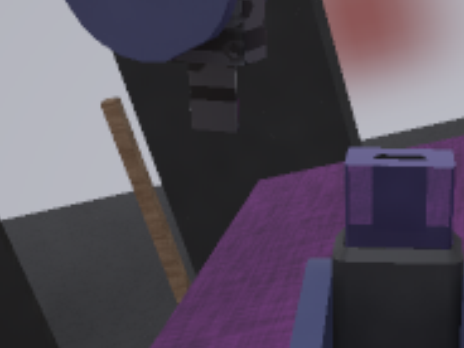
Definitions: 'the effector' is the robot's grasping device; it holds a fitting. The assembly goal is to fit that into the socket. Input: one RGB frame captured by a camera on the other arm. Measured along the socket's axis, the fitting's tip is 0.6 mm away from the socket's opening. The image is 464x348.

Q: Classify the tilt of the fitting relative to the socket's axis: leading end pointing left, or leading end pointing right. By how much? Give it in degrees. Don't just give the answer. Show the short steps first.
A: Leading end at (217, 129)
10 mm back along its center line: (212, 46)
If it were straight, that would be at (213, 46)
The difference has a component of 0.0 px left
At about 8.46 px/mm, that's 0.0 / 8.46 = 0.0 mm
Its back end leans asin(0.0 / 10) = 0° that way
=> 0°

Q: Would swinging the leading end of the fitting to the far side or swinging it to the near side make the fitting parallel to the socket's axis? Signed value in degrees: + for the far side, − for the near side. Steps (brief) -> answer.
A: Leading end at (217, 129)
10 mm back along its center line: (212, 46)
If it were straight, that would be at (213, 46)
The difference has a component of 0.2 px to the near side
At about 1.36 px/mm, that's 0.2 / 1.36 = 0.1 mm
Its back end leans asin(0.1 / 10) = 1° that way, so its leading end points to the far side
=> -1

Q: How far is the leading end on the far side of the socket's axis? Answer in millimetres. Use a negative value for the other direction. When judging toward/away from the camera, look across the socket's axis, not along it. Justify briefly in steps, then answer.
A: Leading end at (217, 129), socket at (400, 157)
Gap along the axis ≈ 0.6 mm
Pushed straight in, it lands at (217, 134)
Its miss has a component of 22.9 px to the far side
Scale that way ≈ 1.94 px/mm
Offset = 22.9 / 1.94 = 11.8 mm
=> +11.8
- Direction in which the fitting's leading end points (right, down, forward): [-0.03, 0.91, 0.41]
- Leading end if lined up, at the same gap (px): (400, 151)
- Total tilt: 1°
